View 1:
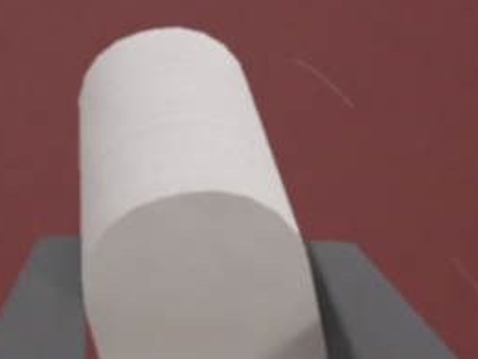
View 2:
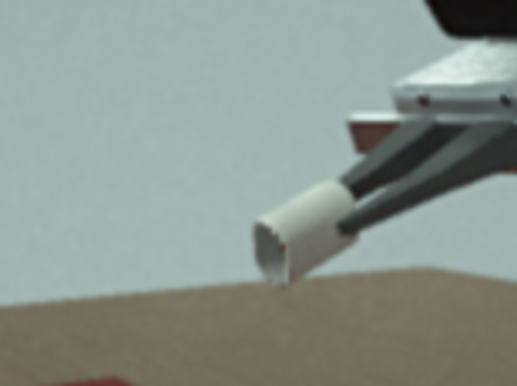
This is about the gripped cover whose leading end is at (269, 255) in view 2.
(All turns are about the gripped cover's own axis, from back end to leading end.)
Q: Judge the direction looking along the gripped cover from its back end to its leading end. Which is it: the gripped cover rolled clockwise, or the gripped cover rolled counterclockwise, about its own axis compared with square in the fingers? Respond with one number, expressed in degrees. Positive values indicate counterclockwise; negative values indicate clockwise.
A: 15
